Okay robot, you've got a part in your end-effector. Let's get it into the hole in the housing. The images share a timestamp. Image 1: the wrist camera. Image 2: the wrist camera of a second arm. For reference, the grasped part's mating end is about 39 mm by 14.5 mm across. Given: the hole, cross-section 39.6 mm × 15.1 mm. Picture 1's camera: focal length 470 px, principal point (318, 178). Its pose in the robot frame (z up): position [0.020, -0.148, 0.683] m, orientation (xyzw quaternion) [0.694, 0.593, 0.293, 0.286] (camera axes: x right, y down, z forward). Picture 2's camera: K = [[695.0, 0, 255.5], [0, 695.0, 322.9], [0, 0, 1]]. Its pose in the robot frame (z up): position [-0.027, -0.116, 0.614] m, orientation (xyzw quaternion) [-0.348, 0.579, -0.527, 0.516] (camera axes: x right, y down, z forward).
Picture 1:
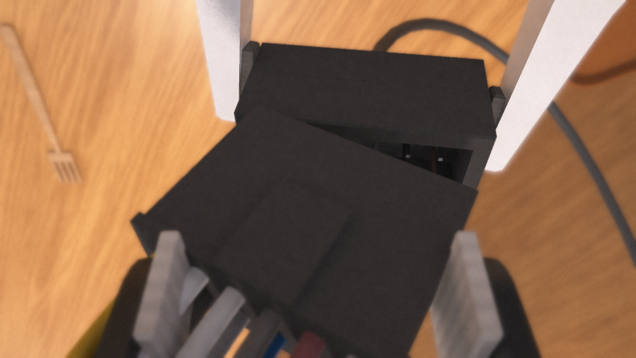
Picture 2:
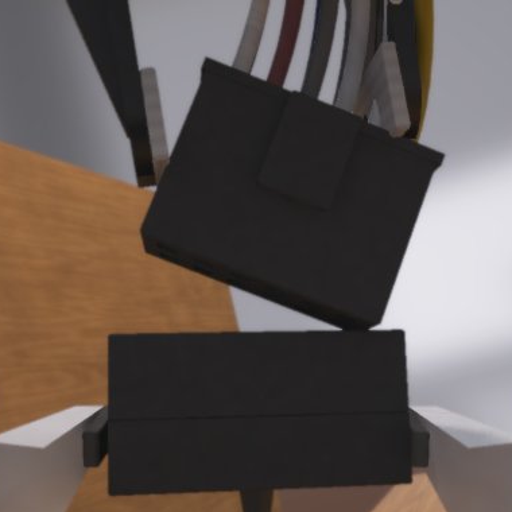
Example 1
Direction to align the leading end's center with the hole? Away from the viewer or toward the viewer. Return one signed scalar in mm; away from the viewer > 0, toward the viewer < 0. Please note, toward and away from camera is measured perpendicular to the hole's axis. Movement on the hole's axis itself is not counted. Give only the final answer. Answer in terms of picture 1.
+6.5
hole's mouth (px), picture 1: (357, 168)
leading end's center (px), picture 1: (356, 173)
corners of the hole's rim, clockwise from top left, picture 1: (252, 129), (473, 150), (455, 204), (259, 183)
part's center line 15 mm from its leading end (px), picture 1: (311, 236)
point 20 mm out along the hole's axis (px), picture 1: (347, 257)
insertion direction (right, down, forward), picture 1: [0.14, -0.74, 0.66]
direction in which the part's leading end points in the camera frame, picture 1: [0.50, -0.65, 0.57]
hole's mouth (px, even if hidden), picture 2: (252, 337)
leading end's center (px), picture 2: (255, 287)
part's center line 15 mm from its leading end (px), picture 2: (287, 203)
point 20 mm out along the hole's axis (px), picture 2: (249, 221)
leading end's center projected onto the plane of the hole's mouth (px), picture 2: (257, 333)
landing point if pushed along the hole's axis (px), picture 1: (360, 143)

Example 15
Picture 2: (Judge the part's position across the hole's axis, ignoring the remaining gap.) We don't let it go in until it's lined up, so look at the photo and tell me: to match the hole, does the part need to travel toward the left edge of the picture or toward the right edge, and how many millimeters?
Toward the left edge, 0.7 mm
